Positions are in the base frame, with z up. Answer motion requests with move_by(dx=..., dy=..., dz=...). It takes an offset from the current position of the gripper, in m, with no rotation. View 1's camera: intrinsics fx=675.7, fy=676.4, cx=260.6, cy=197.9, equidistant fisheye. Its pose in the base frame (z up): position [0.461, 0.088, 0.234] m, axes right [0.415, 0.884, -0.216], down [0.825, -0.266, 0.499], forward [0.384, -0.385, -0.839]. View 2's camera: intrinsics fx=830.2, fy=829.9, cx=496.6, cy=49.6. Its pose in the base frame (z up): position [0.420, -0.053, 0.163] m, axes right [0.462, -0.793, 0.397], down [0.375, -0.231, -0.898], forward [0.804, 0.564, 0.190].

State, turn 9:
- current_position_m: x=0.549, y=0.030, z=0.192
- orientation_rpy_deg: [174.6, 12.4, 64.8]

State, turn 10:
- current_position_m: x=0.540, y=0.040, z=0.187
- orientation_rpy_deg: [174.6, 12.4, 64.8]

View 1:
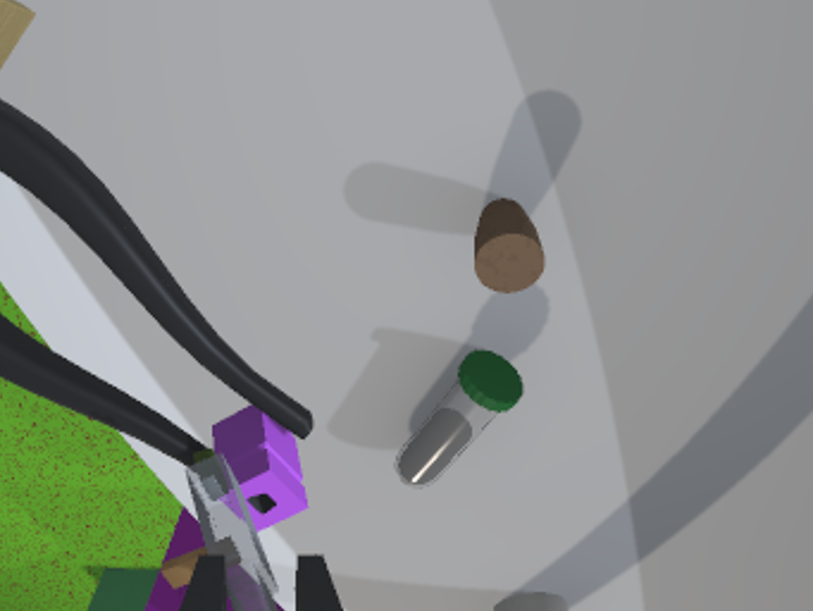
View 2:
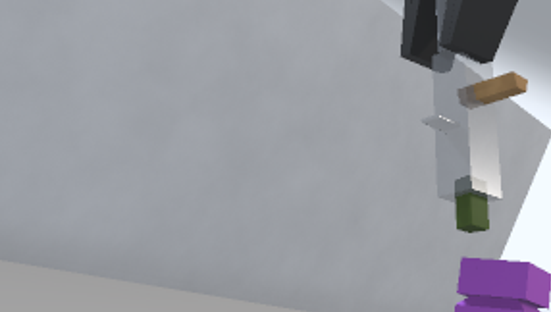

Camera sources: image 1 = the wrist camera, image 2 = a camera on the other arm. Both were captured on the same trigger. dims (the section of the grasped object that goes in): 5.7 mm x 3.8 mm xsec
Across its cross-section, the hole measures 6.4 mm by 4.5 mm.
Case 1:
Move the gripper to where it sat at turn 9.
move_by(dx=0.009, dy=-0.010, dz=0.005)

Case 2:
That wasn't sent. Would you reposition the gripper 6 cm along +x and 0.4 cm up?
move_by(dx=0.060, dy=0.000, dz=0.004)
